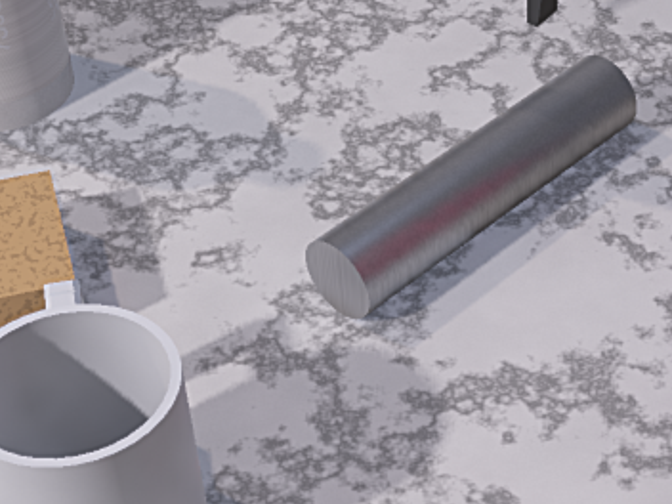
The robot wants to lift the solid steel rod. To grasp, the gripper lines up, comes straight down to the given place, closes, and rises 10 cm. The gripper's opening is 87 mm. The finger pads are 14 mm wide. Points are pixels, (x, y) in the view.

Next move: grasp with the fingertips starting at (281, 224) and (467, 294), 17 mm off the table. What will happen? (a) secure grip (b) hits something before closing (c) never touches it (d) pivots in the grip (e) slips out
d
